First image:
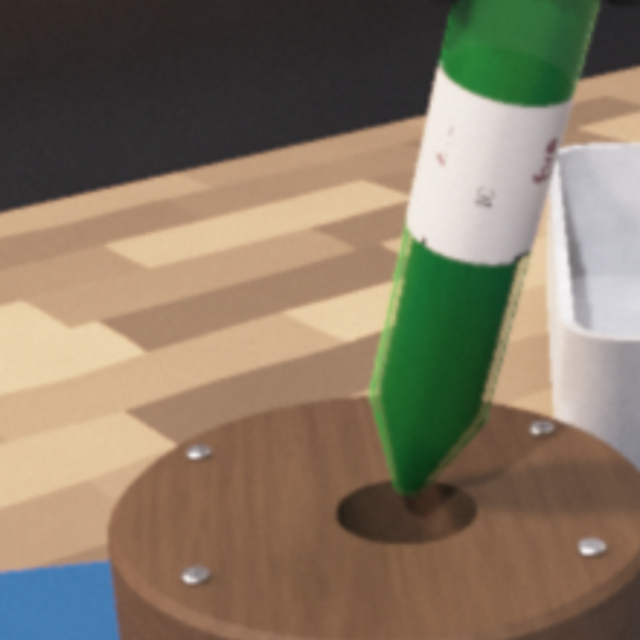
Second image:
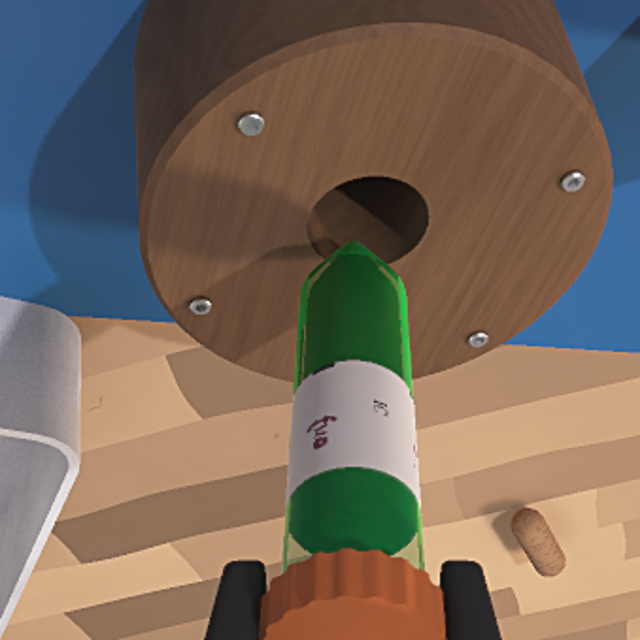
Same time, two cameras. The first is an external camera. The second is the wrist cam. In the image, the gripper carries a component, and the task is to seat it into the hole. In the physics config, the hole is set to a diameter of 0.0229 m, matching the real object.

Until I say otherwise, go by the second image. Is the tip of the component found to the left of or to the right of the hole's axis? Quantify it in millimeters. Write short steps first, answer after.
Tip at (353, 252), hole at (368, 224)
Gap along the axis ≈ 0.8 mm
Pushed straight in, it lands at (352, 249)
Its miss has a component of 19.8 px to the left
Scale that way ≈ 5.34 px/mm
Offset = 19.8 / 5.34 = 3.7 mm
=> 3.7 mm left
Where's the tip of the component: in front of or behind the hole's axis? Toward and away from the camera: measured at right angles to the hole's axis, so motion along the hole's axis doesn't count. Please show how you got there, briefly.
The second image: tip at (353, 252), hole at (368, 224)
The first image: tip at (408, 488), hole at (406, 510)
Let g be the gap along the axis, d the offset away from the second image's camera, and s the offset to the right in the second image
s ≈ -3.7 mm
In the second image it looks 4.3 mm out along the axis: 0.69 g + 0.72 d + 0.01 s = 4.3
In the first image it looks 3.7 mm out along the axis: 0.89 g + 0.39 d - 0.23 s = 3.7
Solving: g = 1.0 mm, d = 5.1 mm
=> behind
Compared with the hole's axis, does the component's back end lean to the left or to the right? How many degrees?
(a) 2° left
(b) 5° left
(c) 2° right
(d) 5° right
b
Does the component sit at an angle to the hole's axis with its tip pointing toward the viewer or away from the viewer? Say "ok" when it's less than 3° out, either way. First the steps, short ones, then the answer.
If it were straight, the component would be seen about 45° from end-on
It's seen about 30° from end-on
Its back end leans 45 - 30 = 15° toward the viewer, so its tip points away from the viewer
=> away
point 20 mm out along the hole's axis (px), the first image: (402, 396)
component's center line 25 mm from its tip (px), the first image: (439, 361)
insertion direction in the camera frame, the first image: [0.05, 0.89, 0.46]
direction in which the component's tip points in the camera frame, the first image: [-0.15, 0.78, 0.61]
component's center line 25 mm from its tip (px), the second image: (353, 326)
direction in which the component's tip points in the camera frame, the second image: [0.00, -0.68, 0.73]
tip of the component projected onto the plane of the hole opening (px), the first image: (408, 492)
